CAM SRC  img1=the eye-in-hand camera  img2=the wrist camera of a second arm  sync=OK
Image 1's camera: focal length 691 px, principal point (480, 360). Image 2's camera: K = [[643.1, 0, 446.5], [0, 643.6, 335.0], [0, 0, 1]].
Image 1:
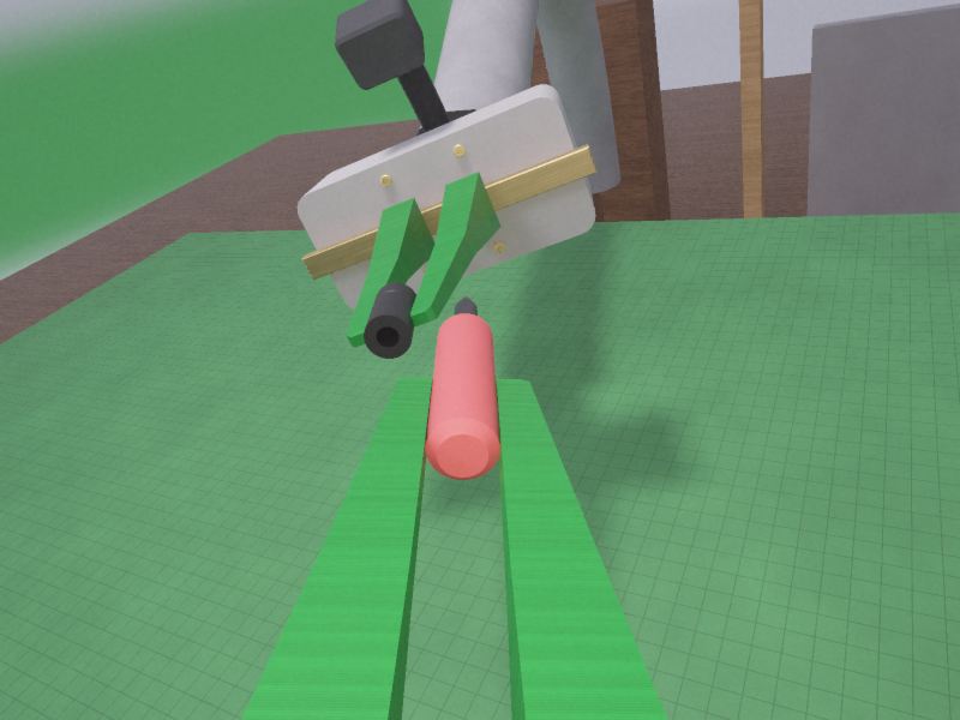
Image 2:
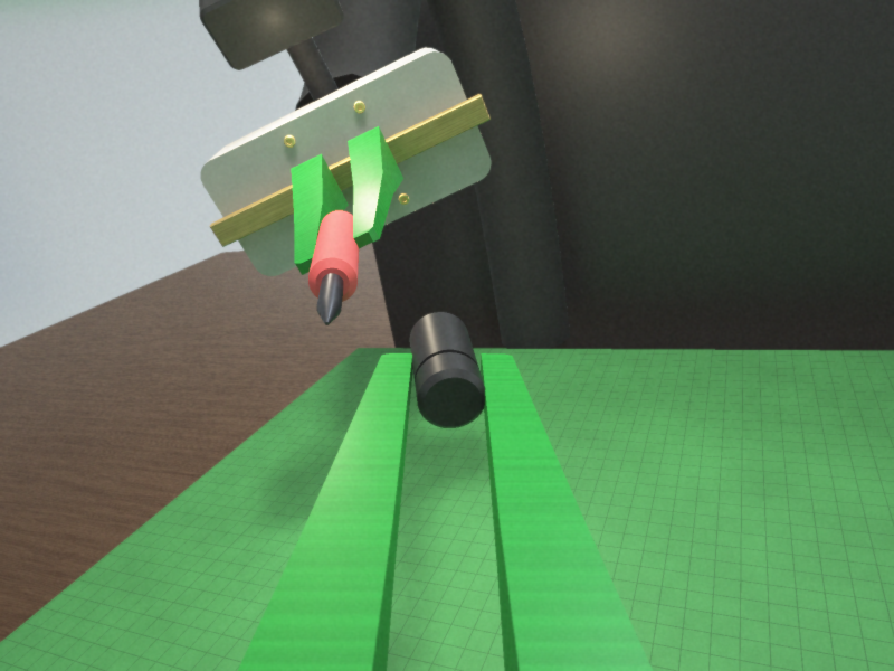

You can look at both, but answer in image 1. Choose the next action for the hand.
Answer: Move the held workpiece 19.2 mm left and 16.4 mm to the far side. Then slide it straight in.
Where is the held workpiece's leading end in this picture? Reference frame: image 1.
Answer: (466, 297)
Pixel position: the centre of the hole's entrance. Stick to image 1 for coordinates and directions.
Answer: (387, 337)
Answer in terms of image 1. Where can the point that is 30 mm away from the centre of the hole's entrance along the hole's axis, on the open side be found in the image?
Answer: (373, 389)
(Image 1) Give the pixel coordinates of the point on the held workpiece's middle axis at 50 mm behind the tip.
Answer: (464, 388)
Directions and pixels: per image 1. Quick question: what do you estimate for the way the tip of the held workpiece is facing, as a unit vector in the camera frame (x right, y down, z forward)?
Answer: [-0.01, -0.44, 0.90]
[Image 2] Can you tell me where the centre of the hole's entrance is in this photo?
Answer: (439, 339)
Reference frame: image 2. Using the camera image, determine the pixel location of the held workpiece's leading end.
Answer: (326, 323)
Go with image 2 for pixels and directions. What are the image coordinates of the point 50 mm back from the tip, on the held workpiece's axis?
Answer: (337, 251)
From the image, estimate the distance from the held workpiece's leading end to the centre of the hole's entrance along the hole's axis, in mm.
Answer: 3.1 mm
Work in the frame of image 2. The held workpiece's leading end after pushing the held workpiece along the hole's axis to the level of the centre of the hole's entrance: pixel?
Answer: (326, 329)
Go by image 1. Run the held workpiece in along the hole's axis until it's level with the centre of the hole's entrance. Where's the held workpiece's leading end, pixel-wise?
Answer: (466, 293)
